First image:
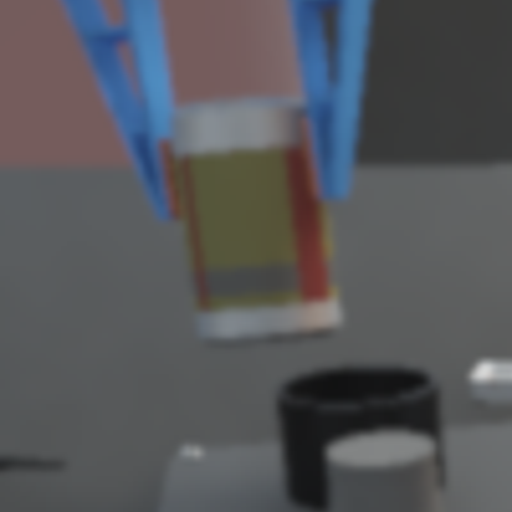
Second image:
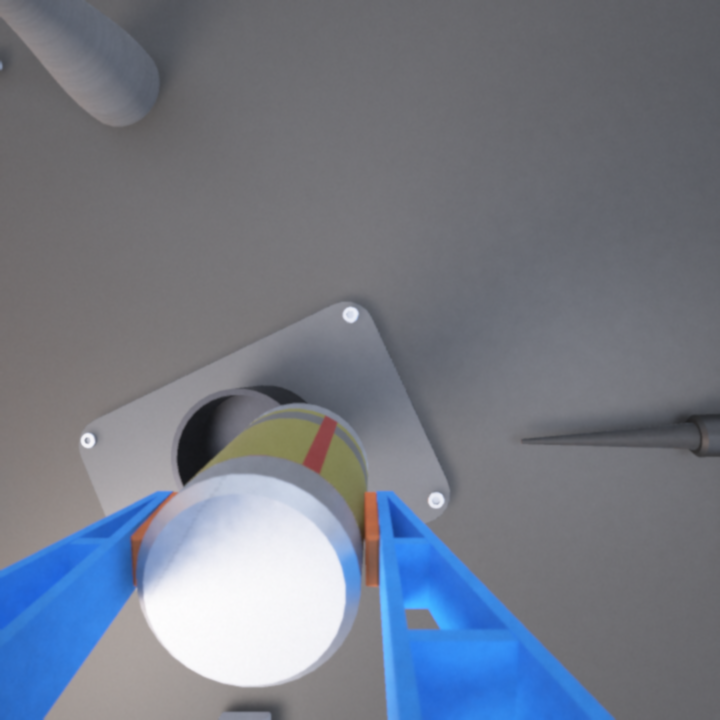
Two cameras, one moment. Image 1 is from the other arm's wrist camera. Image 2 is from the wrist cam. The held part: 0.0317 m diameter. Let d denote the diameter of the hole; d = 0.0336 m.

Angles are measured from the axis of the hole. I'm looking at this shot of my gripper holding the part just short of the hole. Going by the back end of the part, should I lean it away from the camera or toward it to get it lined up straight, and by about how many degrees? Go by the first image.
Toward the camera, 8.9°

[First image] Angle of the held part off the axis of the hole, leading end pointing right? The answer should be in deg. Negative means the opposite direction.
+1.3

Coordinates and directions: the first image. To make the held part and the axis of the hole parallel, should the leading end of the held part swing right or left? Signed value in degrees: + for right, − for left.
-1.3

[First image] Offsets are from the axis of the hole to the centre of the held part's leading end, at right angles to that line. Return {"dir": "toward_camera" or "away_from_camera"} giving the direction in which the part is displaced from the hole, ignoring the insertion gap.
{"dir": "away_from_camera"}
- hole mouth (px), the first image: [357, 383]
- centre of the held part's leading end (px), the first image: [271, 338]
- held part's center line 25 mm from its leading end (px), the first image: [256, 225]
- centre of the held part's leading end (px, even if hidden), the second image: [301, 467]
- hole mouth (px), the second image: [237, 458]
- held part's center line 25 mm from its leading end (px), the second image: [280, 511]
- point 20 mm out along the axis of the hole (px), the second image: [203, 475]
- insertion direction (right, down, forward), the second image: [0.12, 0.01, 0.99]
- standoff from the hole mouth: 9.9 mm
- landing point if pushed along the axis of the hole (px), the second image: [311, 459]
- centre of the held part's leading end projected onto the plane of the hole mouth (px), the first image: [275, 381]
